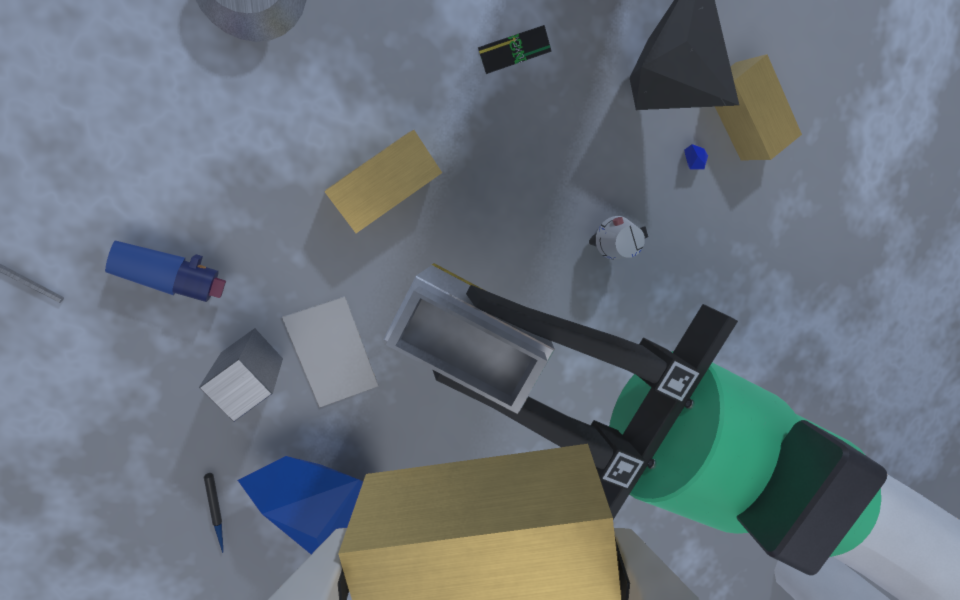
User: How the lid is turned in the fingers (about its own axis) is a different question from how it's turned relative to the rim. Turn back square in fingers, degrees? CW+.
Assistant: +9°
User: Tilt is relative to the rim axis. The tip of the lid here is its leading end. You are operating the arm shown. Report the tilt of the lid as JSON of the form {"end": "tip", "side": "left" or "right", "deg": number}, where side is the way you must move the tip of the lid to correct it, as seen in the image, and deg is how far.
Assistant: {"end": "tip", "side": "right", "deg": 3}
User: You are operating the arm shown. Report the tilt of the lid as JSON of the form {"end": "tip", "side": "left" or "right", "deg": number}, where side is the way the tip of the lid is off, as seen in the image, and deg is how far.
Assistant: {"end": "tip", "side": "left", "deg": 3}
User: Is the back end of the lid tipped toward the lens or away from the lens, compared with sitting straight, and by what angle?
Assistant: Away from the lens, 8°
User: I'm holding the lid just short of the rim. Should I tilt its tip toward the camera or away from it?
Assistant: Away from the camera.
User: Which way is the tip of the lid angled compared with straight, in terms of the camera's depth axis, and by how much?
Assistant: Toward the camera, 8°
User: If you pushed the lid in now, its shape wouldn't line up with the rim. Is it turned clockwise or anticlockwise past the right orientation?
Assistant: It's turned anticlockwise past it.
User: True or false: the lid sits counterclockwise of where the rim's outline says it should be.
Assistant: True.
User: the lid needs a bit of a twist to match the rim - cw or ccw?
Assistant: cw
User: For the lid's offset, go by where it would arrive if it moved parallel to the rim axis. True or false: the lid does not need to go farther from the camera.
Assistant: True
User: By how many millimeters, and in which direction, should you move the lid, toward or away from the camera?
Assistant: 28.4 mm toward the camera
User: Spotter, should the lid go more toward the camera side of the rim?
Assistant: Yes
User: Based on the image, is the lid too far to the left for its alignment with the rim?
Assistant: No
